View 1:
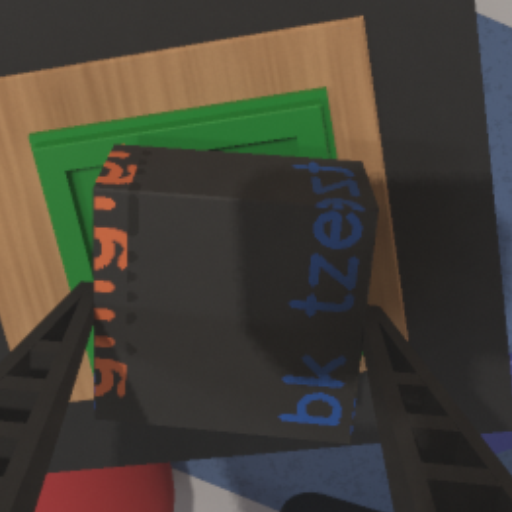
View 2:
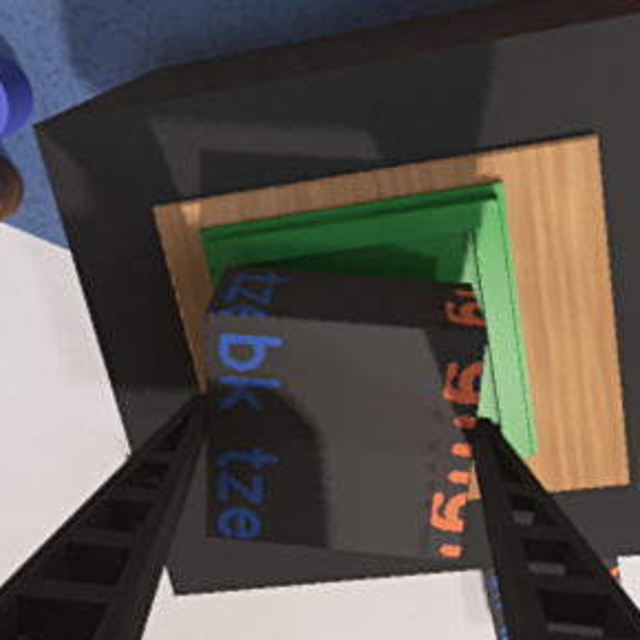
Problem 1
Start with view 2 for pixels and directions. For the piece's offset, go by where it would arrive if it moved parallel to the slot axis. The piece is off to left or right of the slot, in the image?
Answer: Left
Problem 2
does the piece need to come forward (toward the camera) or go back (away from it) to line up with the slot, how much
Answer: forward, 4 mm
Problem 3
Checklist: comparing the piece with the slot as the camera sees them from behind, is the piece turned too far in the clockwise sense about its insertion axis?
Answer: Yes
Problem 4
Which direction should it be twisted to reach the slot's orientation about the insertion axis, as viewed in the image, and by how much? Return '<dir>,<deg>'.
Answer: counterclockwise,13.3
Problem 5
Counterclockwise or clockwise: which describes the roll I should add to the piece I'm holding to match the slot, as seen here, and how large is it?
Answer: Counterclockwise, 13.3°.
